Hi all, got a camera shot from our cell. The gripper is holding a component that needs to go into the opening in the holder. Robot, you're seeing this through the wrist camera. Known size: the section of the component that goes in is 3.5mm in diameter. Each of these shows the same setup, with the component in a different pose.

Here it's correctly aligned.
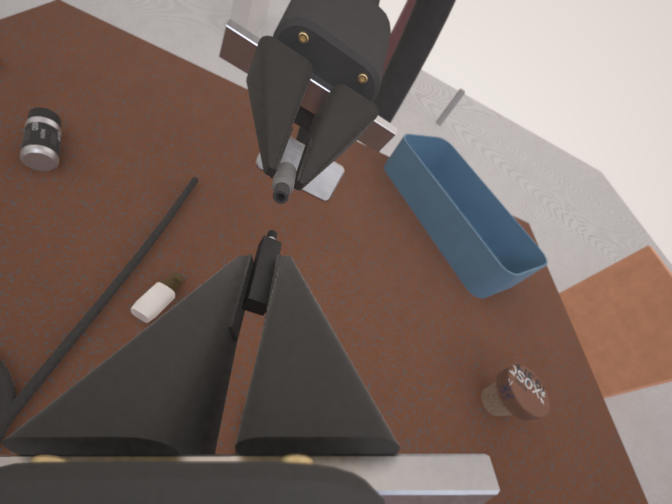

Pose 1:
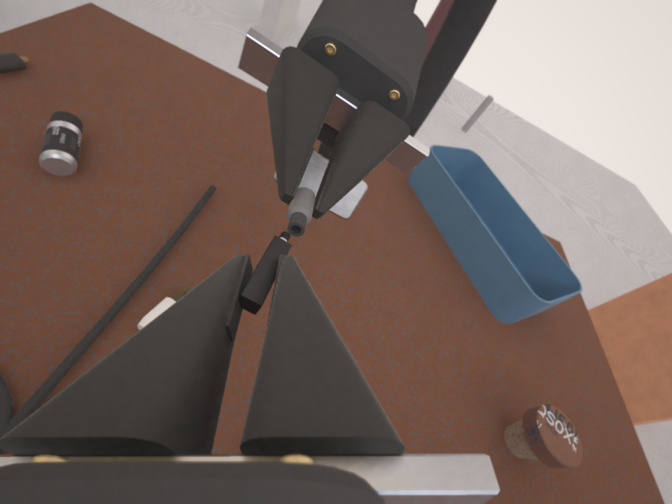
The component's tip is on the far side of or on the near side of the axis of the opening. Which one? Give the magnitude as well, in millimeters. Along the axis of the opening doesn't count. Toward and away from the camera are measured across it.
1.0 mm to the far side
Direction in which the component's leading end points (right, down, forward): [0.21, -0.64, 0.74]

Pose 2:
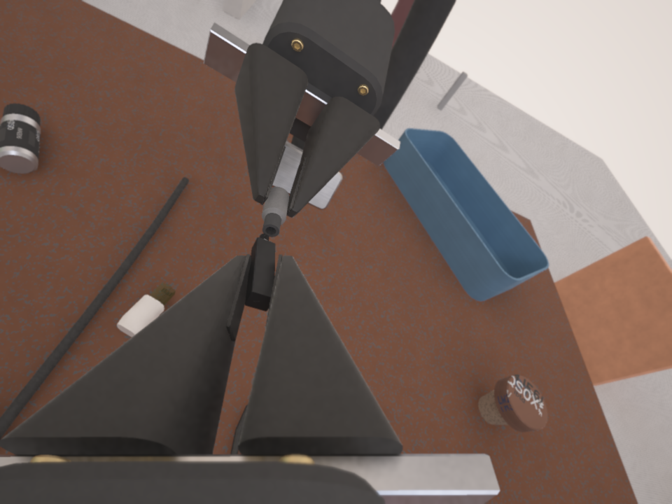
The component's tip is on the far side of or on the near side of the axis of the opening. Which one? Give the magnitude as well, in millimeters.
0.5 mm to the near side
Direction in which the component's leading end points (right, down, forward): [-0.14, -0.58, 0.80]
